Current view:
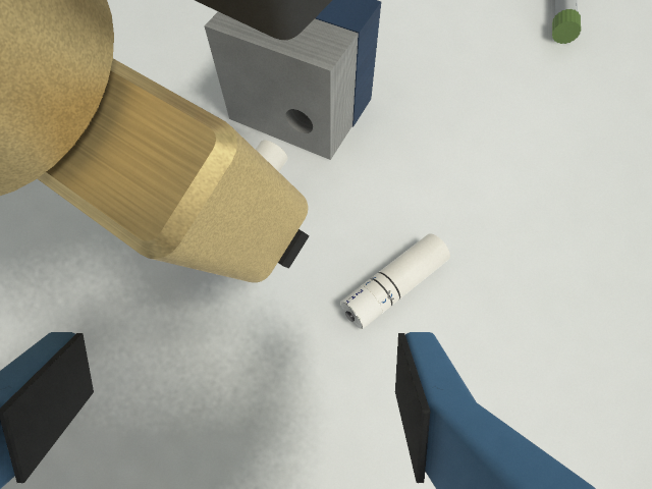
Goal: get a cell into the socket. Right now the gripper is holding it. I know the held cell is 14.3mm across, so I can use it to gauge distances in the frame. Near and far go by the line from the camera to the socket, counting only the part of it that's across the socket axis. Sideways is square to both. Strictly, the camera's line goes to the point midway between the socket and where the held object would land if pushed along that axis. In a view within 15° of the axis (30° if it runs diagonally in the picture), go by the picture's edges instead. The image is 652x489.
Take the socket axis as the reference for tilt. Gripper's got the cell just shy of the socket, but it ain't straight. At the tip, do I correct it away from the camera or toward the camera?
Away
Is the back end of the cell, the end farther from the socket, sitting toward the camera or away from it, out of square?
Away from it
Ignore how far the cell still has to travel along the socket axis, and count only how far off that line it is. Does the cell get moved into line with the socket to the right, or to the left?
right
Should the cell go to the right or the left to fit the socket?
It should go to the right.
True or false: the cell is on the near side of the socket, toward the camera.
True
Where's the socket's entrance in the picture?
(299, 121)
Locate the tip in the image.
(274, 150)
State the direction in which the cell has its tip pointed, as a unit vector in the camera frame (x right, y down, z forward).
[0.48, -0.82, 0.30]
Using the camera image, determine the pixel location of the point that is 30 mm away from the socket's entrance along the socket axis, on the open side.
(267, 166)
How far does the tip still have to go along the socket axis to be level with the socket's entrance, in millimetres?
22.7 mm
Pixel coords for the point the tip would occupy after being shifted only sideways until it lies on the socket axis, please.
(275, 155)
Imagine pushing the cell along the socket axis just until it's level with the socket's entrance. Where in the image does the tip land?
(298, 116)
